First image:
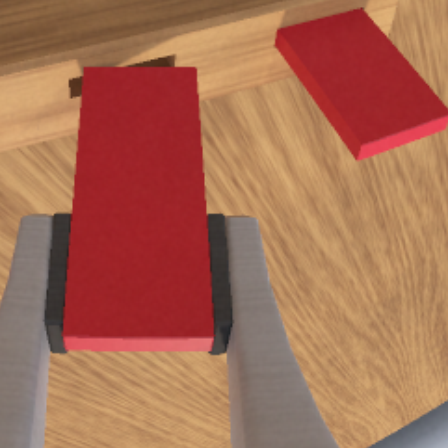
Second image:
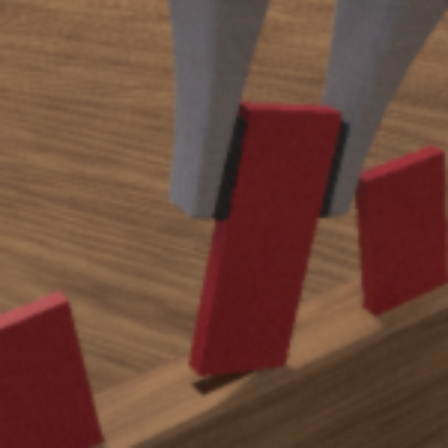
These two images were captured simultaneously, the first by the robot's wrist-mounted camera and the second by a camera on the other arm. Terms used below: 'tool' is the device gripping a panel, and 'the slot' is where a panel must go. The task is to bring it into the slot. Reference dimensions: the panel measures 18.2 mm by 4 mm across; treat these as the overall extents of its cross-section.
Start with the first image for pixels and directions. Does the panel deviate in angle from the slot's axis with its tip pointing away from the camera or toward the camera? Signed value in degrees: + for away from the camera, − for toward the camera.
7
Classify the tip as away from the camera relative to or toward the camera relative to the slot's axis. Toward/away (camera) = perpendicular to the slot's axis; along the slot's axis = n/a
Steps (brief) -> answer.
The first image: tip at [140, 74], slot at [123, 76]
The second image: tip at [237, 366], slot at [240, 370]
Let g be the gap along the axis, d the offset away from the first image's camera, and s the offset to the right in the first image
s ≈ 2.6 mm
In the first image it looks 1.0 mm out along the axis: 0.73 g + 0.68 d - 0.01 s = 1.0
In the second image it looks -0.6 mm across the axis (right is positive): -0.69 d - 0.72 s = -0.6
Solving: g = 3.1 mm, d = -1.8 mm
So: toward
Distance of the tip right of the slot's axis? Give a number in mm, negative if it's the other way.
2.6
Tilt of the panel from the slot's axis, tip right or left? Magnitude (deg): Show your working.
Tip at [140, 74]
30 mm back along its center line: [139, 225]
If it were straight, that would be at [212, 216]
The difference has a component of 69.3 px left
At about 7.27 px/mm, that's 69.3 / 7.27 = 9.5 mm
Its back end leans asin(9.5 / 30) = 18° that way, so its tip points right
So: 18° right
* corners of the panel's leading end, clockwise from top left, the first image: [83, 65], [196, 66], [195, 83], [85, 83]
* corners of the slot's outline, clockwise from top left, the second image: [190, 384], [277, 345], [290, 356], [202, 396]
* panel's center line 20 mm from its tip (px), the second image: [258, 265]
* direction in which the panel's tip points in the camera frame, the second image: [-0.23, 0.90, 0.37]
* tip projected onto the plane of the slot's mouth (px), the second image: [239, 381]
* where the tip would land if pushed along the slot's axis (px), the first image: [133, 62]
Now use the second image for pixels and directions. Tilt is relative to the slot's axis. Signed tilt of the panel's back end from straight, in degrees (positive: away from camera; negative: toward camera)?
+8°
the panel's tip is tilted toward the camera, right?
yes
